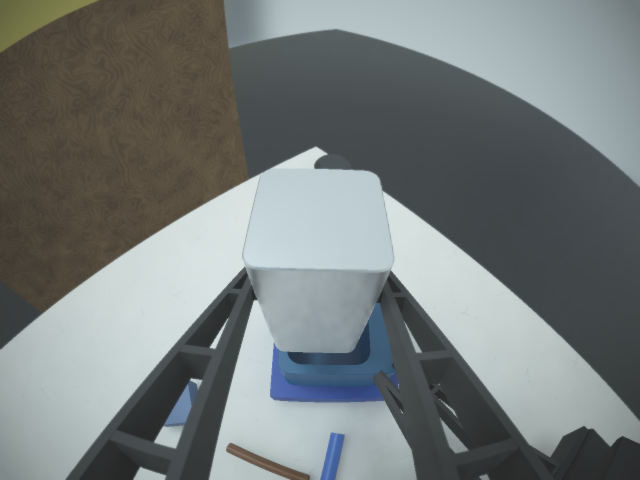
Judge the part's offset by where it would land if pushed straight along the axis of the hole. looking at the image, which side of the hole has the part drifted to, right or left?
left

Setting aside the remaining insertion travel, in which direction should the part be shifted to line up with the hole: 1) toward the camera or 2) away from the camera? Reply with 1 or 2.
2
